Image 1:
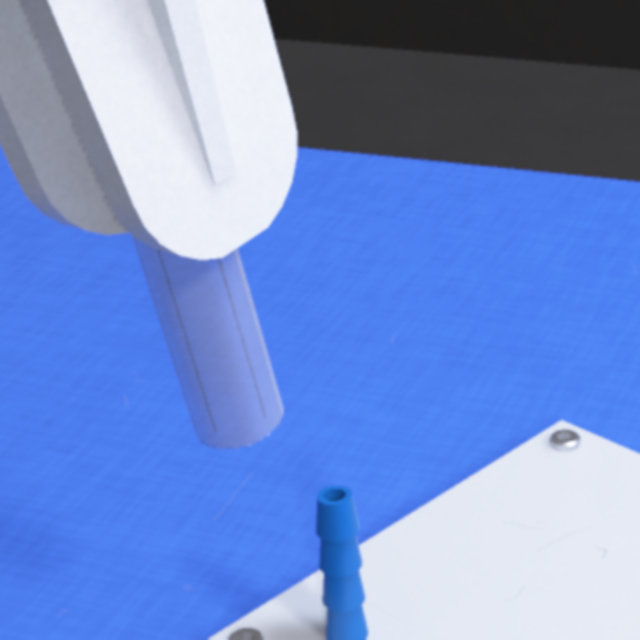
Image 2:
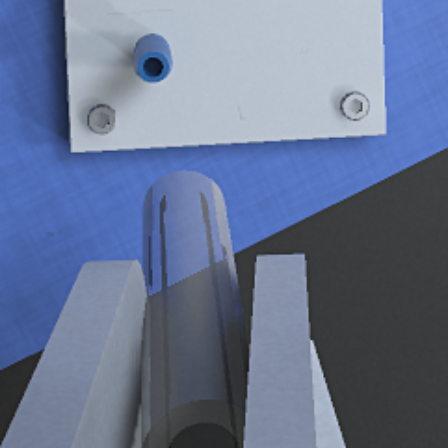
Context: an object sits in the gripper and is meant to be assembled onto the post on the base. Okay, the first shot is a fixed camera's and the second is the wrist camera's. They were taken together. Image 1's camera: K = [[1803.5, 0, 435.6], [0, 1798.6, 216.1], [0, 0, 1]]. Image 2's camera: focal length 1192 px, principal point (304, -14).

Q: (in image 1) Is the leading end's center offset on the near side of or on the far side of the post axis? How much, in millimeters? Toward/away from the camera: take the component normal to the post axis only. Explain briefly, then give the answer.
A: Leading end at (239, 421), post at (334, 494)
Gap along the axis ≈ 20.6 mm
Pushed straight on, it lands at (255, 560)
Its miss has a component of 56.2 px to the near side
Scale that way ≈ 4.32 px/mm
Offset = 56.2 / 4.32 = 13.0 mm
So: Near side, 13.0 mm
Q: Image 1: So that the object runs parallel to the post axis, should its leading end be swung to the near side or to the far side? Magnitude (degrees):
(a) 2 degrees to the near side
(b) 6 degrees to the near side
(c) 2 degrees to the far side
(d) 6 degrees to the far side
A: b
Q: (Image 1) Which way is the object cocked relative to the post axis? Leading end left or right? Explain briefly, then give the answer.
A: Leading end at (239, 421)
20 mm back along its center line: (199, 288)
If it were straight, that would be at (223, 275)
The difference has a component of 24.7 px left
At about 8.61 px/mm, that's 24.7 / 8.61 = 2.9 mm
Its rear end leans asin(2.9 / 20) = 8° that way, so its leading end points right
So: Right
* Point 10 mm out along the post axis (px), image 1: (328, 431)
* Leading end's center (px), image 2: (183, 208)
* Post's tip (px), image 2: (153, 67)
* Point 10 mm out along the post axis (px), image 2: (153, 75)
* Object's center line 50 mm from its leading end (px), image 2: (201, 425)
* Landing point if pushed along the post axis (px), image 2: (179, 176)
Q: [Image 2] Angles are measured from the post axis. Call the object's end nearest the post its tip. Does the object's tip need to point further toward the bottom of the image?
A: Yes
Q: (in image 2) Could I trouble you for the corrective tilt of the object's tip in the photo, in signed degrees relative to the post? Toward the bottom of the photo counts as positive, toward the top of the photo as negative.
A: +10°
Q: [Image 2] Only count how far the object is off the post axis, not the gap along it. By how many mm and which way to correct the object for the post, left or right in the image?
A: 3.8 mm left
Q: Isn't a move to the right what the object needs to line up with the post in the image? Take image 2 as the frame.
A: No
